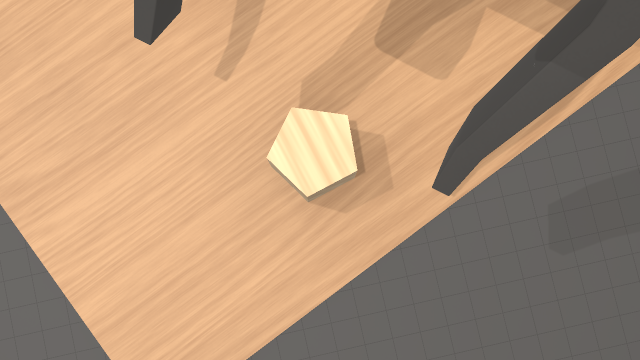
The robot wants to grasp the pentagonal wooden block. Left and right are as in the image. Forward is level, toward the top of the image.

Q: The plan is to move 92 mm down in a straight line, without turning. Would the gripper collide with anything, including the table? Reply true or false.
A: true
